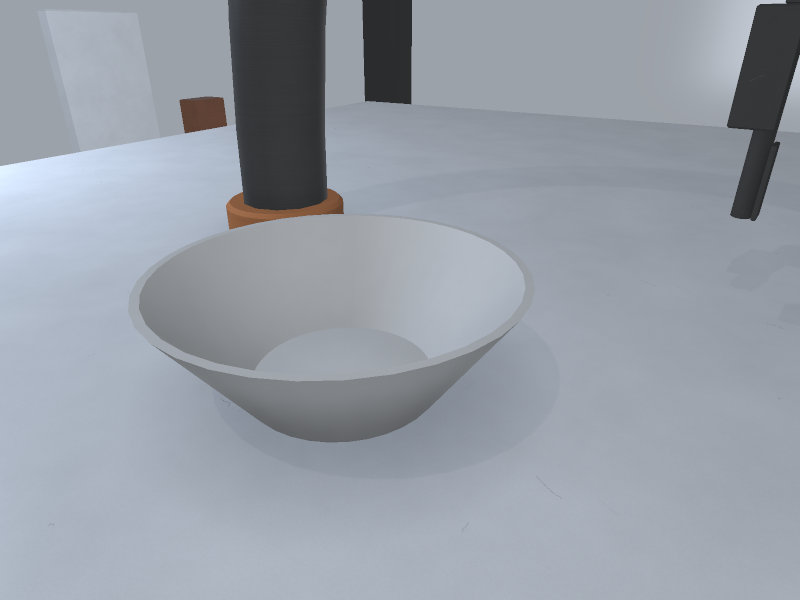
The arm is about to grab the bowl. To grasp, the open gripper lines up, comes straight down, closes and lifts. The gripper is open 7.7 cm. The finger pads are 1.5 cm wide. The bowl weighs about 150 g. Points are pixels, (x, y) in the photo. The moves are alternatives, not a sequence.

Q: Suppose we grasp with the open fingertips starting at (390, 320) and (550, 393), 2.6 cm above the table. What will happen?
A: It swings in the fingers, since they grip too far from its center of mass.

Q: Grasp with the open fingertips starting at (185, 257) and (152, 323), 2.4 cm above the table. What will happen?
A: A finger hits the bowl on the way in.

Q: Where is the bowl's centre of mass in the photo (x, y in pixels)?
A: (341, 334)
